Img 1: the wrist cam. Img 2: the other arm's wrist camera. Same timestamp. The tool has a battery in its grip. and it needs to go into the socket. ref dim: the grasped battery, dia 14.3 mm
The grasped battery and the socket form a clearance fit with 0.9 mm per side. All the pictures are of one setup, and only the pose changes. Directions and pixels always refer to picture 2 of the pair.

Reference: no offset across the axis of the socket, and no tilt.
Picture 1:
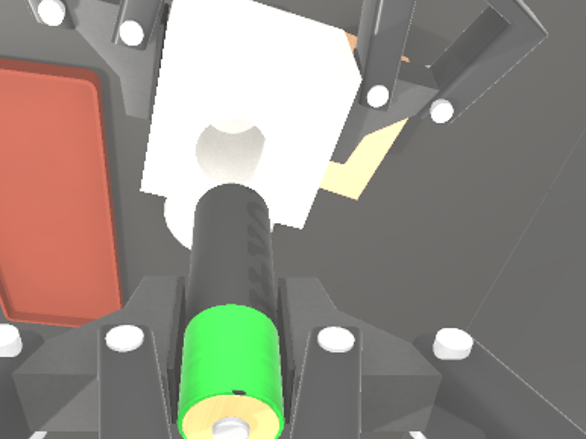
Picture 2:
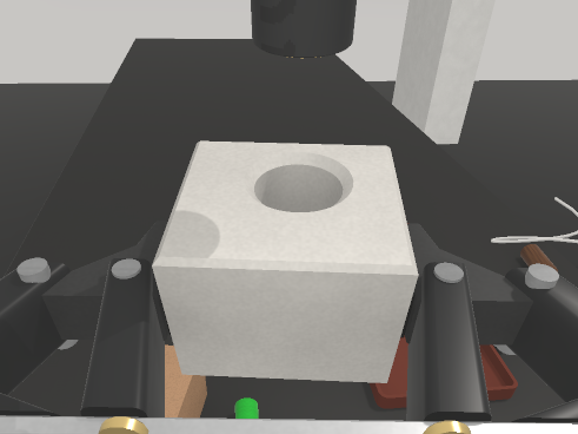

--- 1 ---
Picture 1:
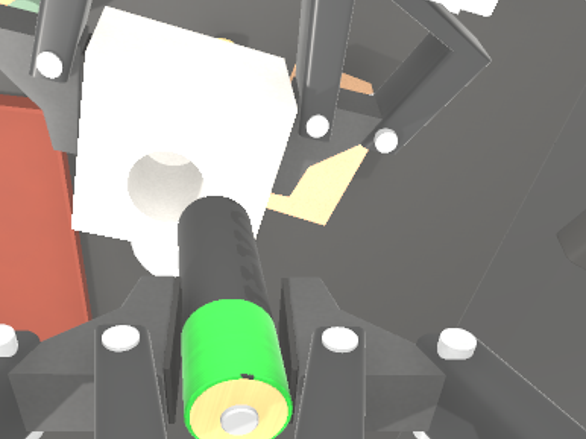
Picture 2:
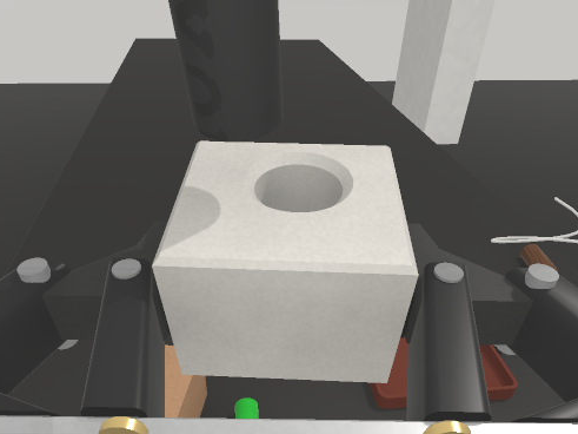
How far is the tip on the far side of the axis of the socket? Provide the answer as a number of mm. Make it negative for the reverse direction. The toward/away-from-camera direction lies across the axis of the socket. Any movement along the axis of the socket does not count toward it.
-0.2
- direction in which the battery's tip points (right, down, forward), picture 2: [0.04, 0.64, 0.76]

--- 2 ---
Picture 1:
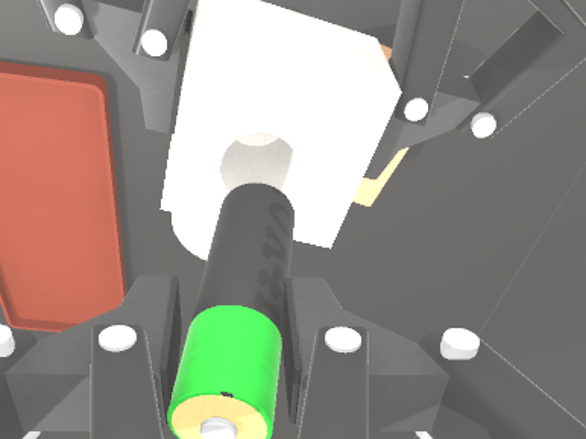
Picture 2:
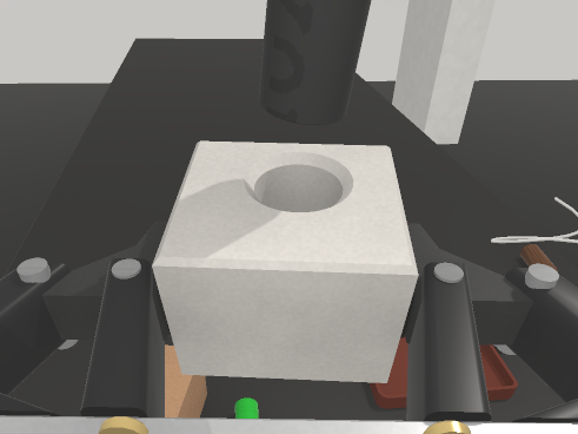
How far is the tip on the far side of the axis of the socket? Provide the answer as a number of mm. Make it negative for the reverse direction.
1.7
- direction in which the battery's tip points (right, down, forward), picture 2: [-0.13, 0.72, 0.68]
